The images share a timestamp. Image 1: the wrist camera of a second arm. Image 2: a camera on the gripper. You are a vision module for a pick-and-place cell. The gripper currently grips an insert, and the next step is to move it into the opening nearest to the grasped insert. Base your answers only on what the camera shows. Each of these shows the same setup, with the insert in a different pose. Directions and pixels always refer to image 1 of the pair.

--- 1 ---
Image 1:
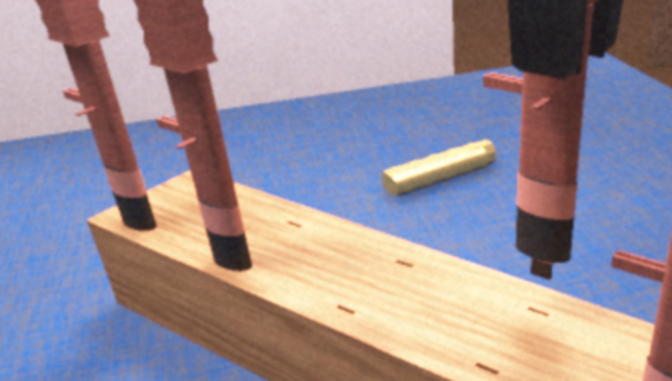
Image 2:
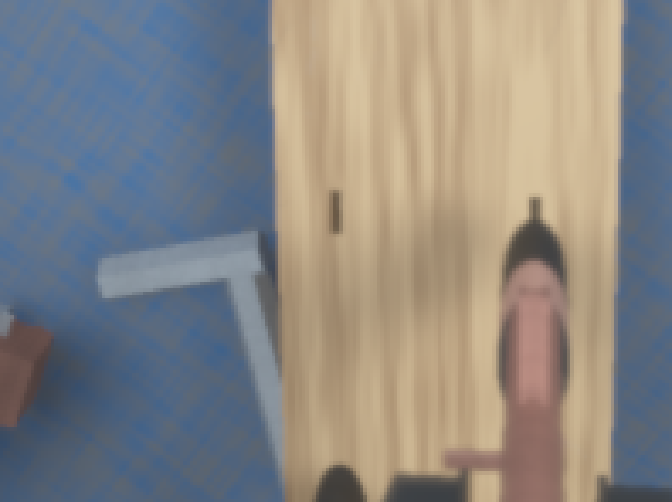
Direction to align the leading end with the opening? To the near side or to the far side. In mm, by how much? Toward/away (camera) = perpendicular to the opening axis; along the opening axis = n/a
0 mm

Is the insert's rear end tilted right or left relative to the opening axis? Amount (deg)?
right, 0.1°

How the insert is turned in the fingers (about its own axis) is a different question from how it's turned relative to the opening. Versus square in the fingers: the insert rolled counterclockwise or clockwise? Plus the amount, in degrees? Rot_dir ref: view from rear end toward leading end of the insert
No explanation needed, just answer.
0.0°

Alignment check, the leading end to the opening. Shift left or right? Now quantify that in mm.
0 mm

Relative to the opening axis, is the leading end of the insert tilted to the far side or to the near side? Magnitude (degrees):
0.0°
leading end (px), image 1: [540, 276]
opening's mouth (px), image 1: [538, 311]
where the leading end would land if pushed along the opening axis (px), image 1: [538, 311]
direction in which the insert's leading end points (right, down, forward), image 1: [0.03, 0.81, 0.58]

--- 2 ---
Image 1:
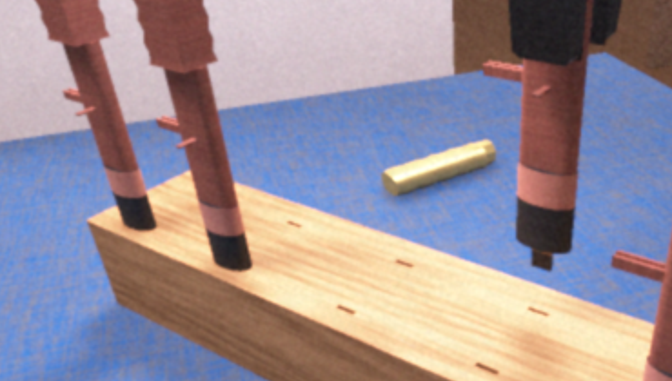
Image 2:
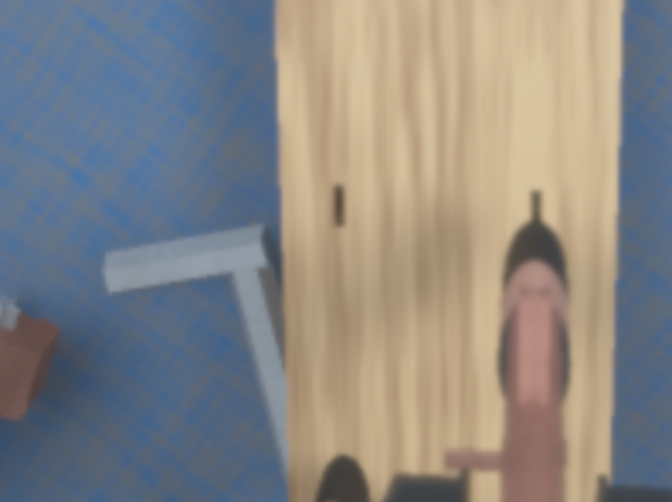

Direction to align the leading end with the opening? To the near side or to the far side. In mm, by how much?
0 mm

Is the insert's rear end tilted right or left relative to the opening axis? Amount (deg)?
0.0°

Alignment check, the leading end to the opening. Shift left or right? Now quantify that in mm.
0 mm

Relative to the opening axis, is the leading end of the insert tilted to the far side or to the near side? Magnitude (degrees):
0.0°
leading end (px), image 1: [541, 268]
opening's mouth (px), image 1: [538, 311]
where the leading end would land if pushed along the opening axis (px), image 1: [538, 311]
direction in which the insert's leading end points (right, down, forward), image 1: [0.03, 0.81, 0.58]

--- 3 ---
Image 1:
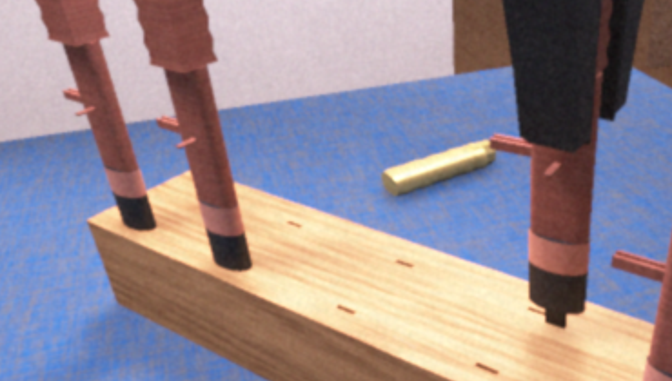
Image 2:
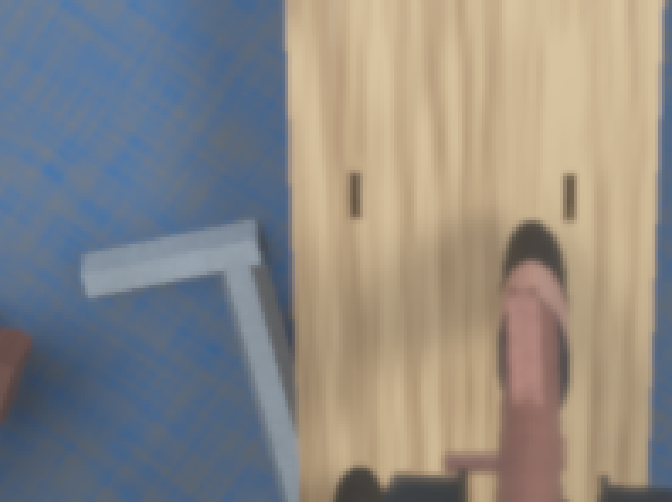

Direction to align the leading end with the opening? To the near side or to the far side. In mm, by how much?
far side, 6 mm

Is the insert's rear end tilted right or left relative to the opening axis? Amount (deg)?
left, 1.7°

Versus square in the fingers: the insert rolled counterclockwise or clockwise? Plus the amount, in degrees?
counterclockwise, 3.3°

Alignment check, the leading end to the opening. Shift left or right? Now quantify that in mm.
left, 4 mm

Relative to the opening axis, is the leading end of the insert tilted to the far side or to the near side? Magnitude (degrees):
far side, 3.3°
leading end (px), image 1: [555, 325]
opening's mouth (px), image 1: [538, 311]
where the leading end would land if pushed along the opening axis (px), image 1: [555, 328]
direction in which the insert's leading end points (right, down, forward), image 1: [0.07, 0.78, 0.63]

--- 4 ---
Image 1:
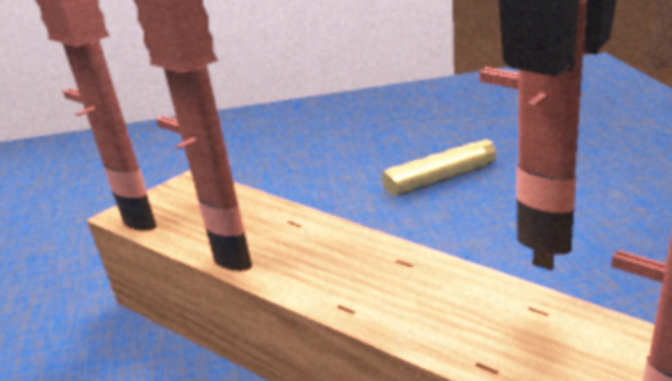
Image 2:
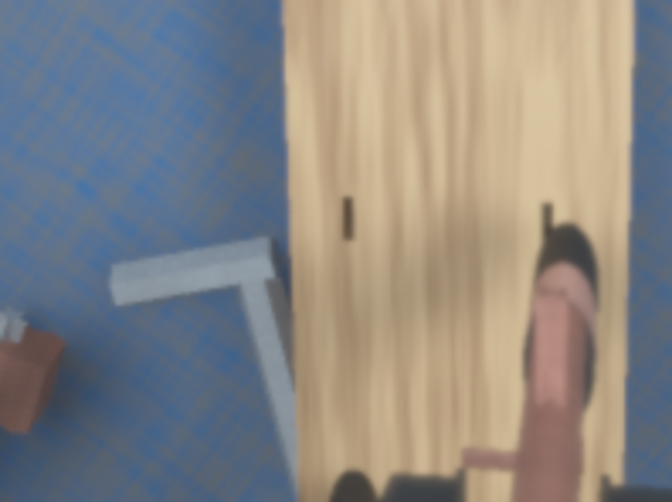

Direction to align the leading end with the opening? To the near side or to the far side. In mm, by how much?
near side, 2 mm

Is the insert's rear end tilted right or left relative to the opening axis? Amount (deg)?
left, 1.3°

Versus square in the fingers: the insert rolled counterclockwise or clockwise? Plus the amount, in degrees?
0.0°

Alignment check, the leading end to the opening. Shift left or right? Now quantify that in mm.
0 mm

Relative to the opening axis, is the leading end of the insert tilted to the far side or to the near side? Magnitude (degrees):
far side, 2.7°
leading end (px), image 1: [542, 267]
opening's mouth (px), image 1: [538, 311]
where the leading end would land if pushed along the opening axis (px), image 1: [540, 305]
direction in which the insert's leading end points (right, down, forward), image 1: [0.06, 0.78, 0.62]
